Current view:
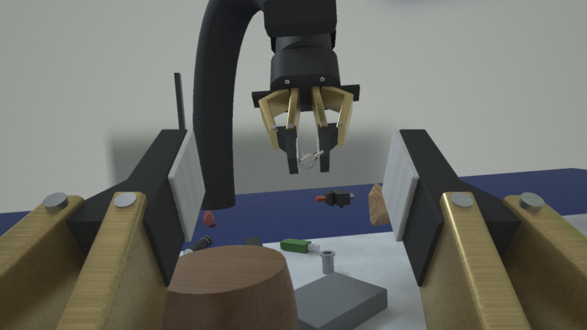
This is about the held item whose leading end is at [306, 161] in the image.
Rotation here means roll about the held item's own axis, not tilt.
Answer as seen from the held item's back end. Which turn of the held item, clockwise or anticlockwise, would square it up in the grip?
Anticlockwise
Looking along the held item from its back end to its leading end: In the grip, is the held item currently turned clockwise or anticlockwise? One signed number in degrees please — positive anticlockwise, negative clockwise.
-28
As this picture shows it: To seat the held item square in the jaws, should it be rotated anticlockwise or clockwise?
Clockwise
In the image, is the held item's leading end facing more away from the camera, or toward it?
Toward
